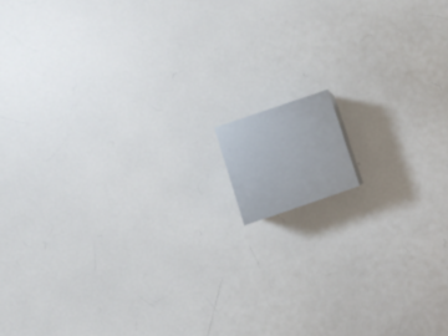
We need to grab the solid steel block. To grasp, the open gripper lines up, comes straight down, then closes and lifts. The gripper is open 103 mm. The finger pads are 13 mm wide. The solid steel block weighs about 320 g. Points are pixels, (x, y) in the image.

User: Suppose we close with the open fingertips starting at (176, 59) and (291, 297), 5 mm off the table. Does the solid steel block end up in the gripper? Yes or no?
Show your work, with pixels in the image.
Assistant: Way in: clear.
The fingers overlap it by 22 mm from their tips.
They meet a corner or a slope.
That's too steep for friction to hold.
Answer: No
